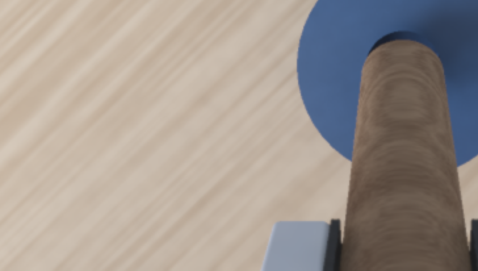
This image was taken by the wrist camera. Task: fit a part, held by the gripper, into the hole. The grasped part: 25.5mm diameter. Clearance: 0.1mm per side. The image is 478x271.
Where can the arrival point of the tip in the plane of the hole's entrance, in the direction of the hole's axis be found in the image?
(403, 65)
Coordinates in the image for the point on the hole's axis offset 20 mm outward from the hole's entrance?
(402, 84)
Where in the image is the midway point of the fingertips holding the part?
(405, 251)
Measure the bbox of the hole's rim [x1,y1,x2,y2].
[365, 31, 440, 106]
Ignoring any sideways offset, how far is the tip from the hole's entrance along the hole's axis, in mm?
Unclear when looking along the axis: roughly 10 to 29 mm. A look from the side would settle it.
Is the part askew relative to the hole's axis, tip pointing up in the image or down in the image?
Up
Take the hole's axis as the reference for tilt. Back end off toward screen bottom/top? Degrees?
Toward screen bottom, 20°
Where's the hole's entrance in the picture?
(403, 68)
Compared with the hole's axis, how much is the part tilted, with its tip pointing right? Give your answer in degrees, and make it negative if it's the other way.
-1
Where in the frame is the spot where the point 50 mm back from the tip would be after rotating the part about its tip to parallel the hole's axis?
(401, 132)
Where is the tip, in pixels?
(402, 75)
